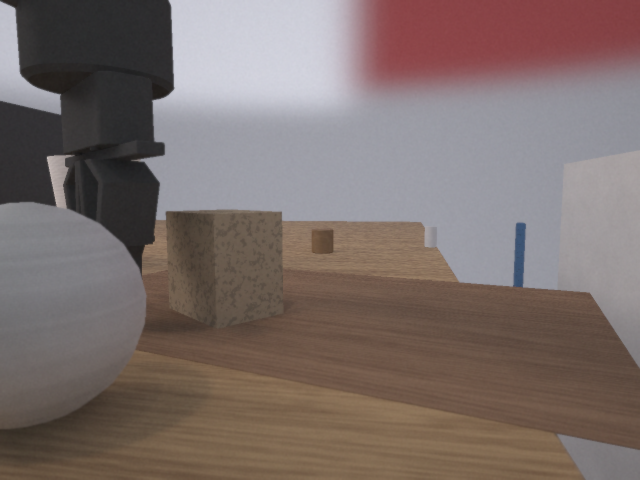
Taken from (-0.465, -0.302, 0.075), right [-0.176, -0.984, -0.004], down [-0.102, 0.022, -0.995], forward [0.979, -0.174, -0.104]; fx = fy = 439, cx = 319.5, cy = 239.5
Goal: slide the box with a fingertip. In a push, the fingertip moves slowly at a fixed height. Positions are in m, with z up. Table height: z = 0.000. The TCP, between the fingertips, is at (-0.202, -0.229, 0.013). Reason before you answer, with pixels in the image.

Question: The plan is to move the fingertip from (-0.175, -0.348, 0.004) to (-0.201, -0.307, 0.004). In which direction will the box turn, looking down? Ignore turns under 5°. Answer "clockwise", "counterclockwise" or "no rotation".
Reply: Center of mass: (223, 261)
Path: (311, 297) to (252, 310)
Looking along the push, its line passes 0.025 m left of the center of mass.
Pushing on the left turns it clockwise.
Answer: clockwise
